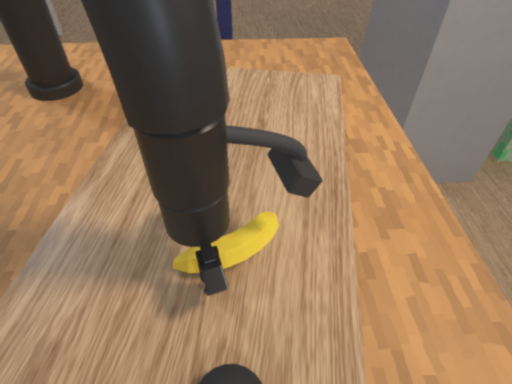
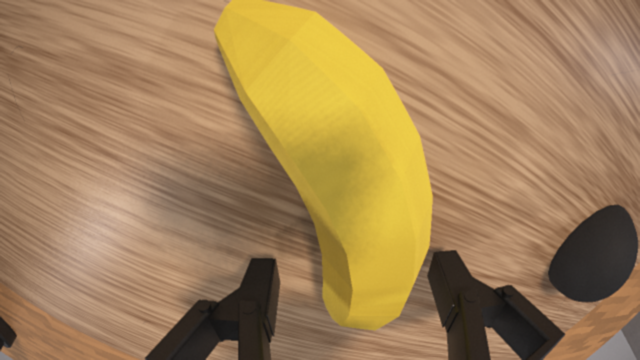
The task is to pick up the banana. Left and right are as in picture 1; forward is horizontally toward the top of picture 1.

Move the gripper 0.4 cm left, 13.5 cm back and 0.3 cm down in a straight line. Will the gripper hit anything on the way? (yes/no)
yes
